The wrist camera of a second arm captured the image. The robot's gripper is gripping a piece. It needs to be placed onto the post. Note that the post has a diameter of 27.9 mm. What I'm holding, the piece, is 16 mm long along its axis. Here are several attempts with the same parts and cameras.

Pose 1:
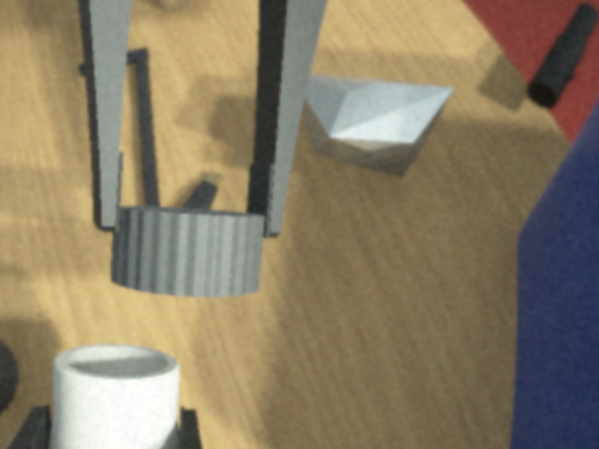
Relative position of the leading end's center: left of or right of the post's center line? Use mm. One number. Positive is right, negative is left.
14.1
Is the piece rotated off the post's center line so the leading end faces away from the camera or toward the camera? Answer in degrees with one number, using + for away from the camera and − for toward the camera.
0
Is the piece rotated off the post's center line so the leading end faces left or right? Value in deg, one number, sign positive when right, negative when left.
0
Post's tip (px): (117, 360)
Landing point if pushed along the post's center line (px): (180, 358)

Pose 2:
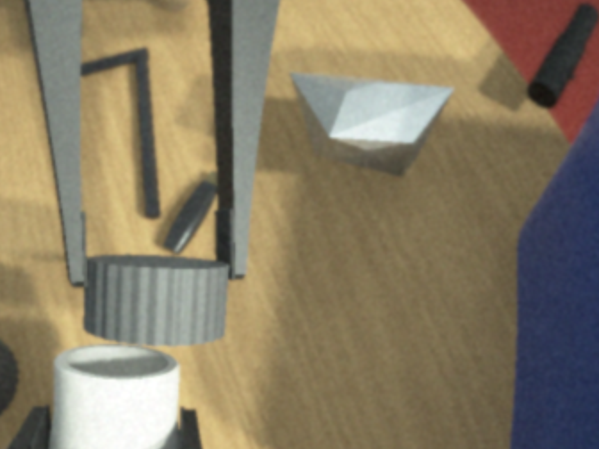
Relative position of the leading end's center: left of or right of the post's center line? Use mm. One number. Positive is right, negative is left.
8.1
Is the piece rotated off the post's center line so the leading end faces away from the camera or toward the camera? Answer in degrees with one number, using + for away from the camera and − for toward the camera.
-2
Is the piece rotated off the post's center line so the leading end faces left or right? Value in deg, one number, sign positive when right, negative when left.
0
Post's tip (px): (117, 360)
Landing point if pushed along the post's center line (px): (152, 352)

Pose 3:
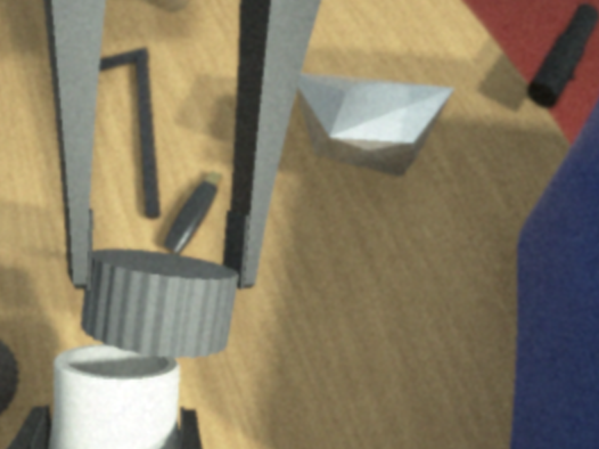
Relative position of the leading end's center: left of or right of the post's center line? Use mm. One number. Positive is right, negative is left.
8.0
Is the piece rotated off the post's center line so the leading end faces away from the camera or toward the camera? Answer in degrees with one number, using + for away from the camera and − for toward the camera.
1
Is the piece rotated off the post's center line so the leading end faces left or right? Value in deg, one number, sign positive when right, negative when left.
-5
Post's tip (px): (117, 360)
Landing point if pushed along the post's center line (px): (152, 359)

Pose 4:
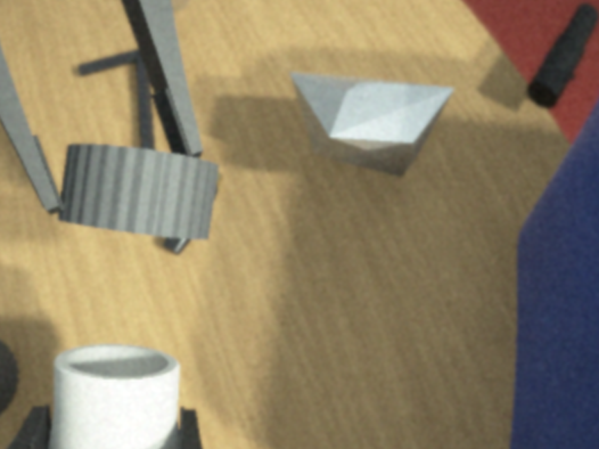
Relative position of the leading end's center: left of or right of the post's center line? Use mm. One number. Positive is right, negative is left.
2.3
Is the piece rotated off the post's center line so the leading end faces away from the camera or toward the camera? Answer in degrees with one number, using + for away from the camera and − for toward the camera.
-2
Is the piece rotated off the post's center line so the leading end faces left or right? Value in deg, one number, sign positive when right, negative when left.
-5
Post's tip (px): (117, 360)
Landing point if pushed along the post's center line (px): (127, 357)

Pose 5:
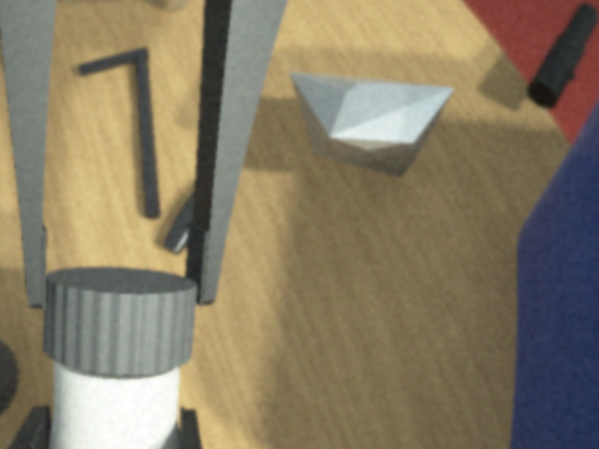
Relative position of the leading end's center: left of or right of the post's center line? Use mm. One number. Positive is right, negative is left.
0.0
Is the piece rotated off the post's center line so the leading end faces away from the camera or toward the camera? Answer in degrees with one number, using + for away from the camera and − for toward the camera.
1
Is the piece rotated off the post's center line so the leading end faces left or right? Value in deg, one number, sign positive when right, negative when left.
-1
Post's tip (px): (117, 360)
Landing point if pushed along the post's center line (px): (117, 360)

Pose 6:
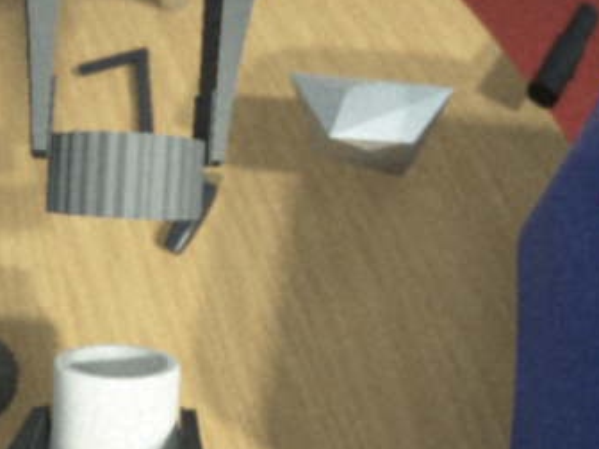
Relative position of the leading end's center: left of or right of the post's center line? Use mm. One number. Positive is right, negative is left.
0.0
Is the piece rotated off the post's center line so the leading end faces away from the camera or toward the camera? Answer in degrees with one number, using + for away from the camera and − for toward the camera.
0
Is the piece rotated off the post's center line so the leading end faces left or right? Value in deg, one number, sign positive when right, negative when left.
0
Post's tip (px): (117, 360)
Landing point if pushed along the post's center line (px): (117, 360)

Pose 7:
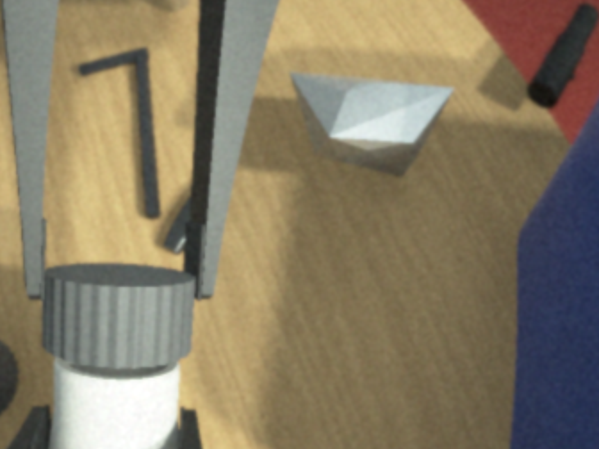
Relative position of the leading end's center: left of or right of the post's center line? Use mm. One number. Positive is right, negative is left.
-0.2
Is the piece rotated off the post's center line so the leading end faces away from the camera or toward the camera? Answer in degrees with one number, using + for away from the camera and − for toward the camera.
0
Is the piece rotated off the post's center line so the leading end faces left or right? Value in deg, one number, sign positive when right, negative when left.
0
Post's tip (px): (117, 360)
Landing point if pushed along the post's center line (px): (116, 360)

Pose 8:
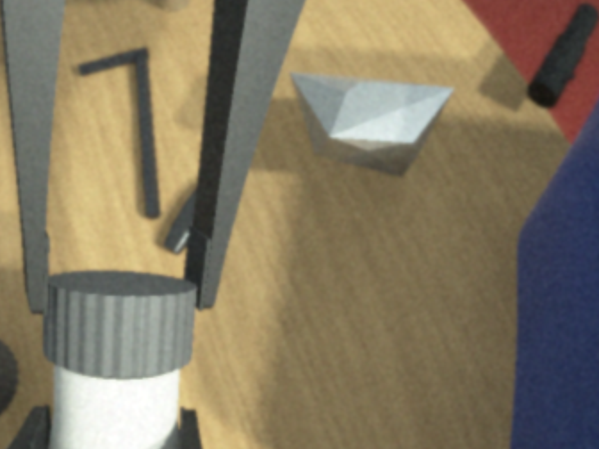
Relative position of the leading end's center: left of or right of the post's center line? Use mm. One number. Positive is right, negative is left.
0.0
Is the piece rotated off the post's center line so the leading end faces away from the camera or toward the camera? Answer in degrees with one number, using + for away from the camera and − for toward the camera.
0
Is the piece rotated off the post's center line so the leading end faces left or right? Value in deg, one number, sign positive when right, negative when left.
0
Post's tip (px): (117, 360)
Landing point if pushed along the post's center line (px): (117, 360)
